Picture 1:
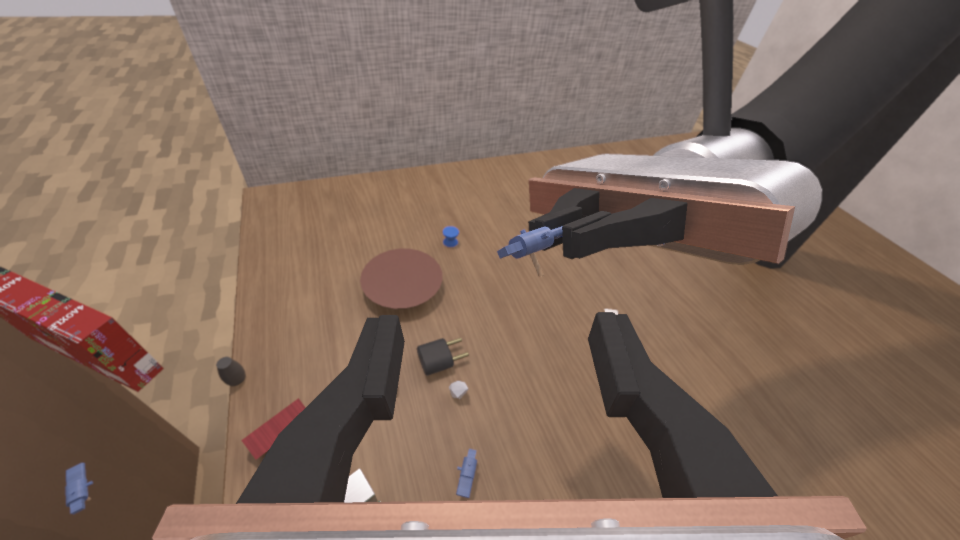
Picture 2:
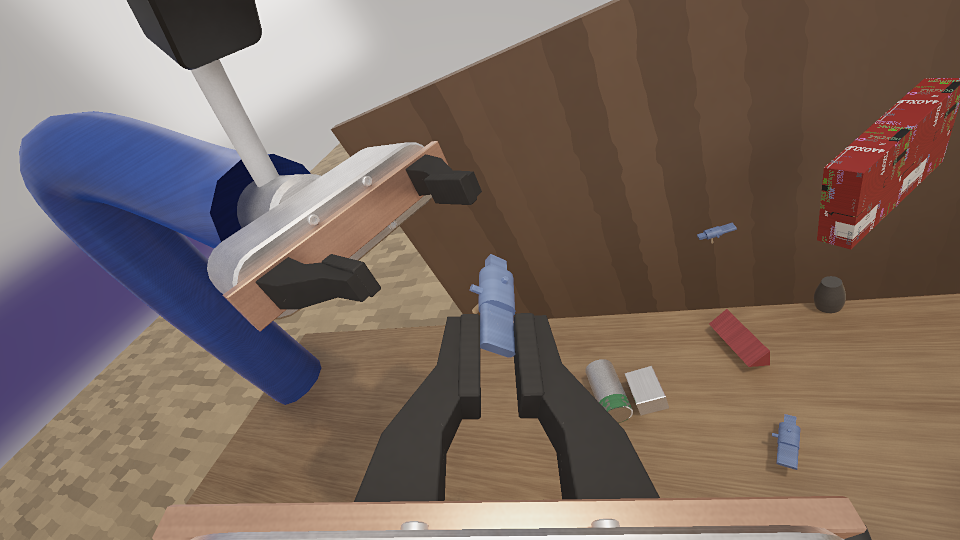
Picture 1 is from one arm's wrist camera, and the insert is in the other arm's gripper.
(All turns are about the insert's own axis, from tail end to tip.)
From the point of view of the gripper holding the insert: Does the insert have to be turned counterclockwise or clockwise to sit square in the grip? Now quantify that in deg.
counterclockwise, 31 degrees

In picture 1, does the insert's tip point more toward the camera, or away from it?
toward

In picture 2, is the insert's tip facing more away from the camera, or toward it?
away
